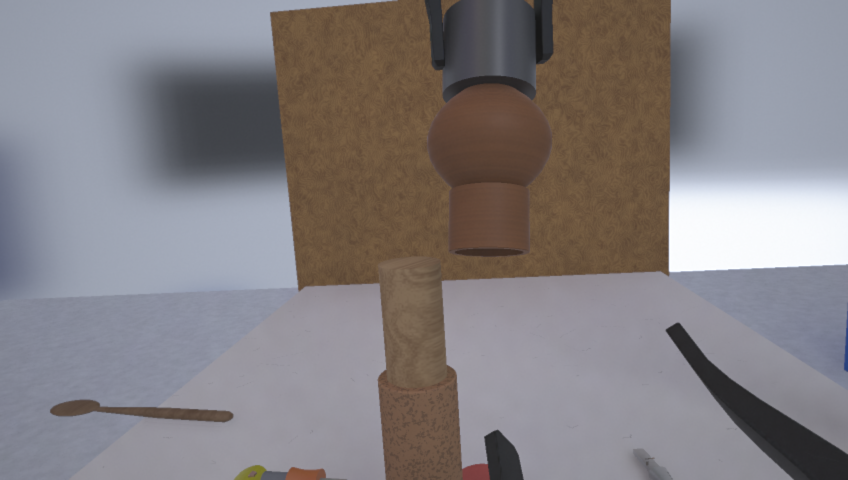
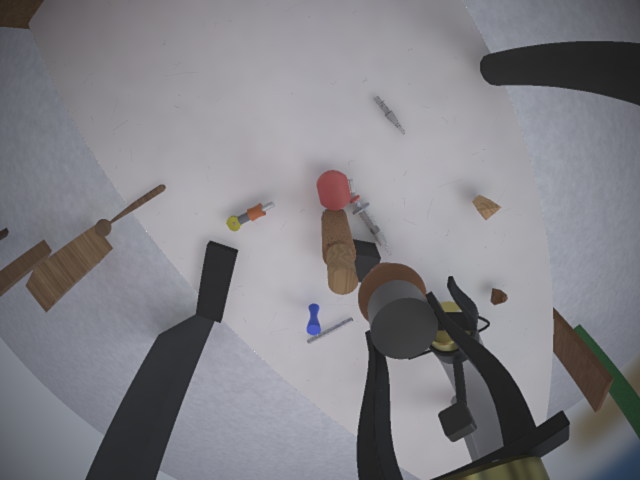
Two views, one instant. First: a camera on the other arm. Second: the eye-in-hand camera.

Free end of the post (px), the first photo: (409, 262)
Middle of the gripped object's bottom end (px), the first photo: (488, 252)
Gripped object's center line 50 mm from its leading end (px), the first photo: (488, 122)
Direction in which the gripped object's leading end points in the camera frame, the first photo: [-0.02, 0.99, -0.14]
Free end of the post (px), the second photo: (343, 282)
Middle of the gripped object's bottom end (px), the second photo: (385, 280)
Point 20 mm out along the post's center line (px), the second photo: (345, 296)
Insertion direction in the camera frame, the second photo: [-0.01, -0.42, 0.91]
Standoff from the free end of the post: 5.1 mm
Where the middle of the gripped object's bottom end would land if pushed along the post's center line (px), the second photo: (384, 276)
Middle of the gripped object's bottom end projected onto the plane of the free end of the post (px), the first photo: (489, 266)
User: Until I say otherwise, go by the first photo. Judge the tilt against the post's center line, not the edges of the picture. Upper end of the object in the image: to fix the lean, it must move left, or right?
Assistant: left
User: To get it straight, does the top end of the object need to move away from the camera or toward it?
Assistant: Toward
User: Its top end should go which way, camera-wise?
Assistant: Toward the camera.
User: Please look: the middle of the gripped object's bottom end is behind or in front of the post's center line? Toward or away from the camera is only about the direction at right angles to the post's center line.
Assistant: In front
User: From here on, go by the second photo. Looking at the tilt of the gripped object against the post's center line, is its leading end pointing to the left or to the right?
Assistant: Right
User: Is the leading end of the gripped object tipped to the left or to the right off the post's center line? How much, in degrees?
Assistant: Right, 2°
